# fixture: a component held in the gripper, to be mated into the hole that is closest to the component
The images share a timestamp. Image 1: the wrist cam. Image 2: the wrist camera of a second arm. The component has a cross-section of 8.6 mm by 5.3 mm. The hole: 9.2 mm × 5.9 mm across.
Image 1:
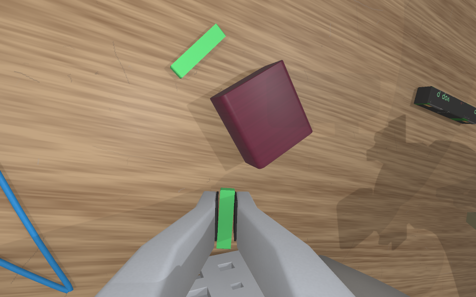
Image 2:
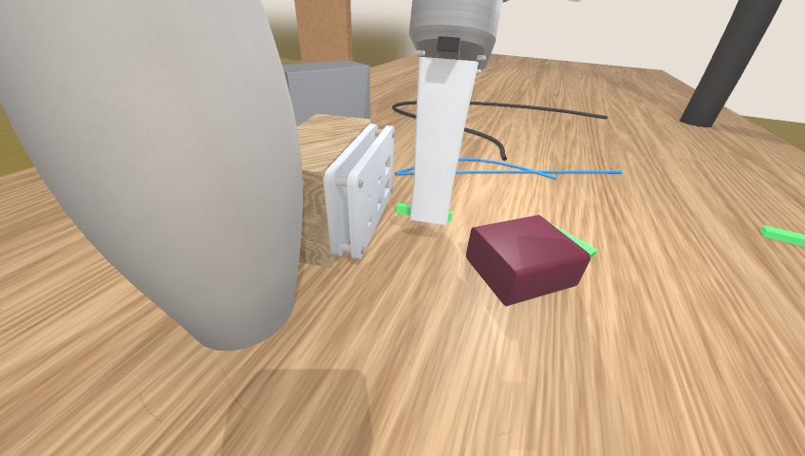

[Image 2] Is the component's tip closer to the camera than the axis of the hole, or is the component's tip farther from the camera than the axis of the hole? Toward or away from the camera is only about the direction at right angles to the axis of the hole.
farther

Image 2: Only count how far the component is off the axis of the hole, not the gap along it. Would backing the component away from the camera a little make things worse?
Yes

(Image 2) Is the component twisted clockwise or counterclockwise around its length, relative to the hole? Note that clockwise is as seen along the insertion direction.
clockwise

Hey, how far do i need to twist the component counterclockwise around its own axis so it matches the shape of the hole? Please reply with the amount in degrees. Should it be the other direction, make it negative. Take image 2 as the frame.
19.4

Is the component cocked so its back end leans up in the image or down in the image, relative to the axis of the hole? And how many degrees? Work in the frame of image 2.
down, 0.3°

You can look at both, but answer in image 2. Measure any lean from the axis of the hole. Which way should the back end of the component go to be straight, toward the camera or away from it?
Away from the camera, by 2.5°.
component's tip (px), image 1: [223, 246]
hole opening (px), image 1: [226, 266]
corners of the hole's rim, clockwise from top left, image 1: [217, 265], [231, 261], [235, 267], [220, 271]
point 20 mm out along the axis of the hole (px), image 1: [227, 235]
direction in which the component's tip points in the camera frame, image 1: [-0.07, 0.99, 0.14]
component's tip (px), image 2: [396, 208]
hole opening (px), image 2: [379, 203]
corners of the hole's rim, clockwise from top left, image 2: [381, 196], [381, 203], [377, 210], [377, 203]
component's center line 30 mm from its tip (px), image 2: [441, 214]
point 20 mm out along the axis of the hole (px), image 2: [408, 207]
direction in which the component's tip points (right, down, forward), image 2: [-0.97, -0.16, 0.18]
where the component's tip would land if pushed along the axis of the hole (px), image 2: [379, 205]
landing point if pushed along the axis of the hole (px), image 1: [223, 264]
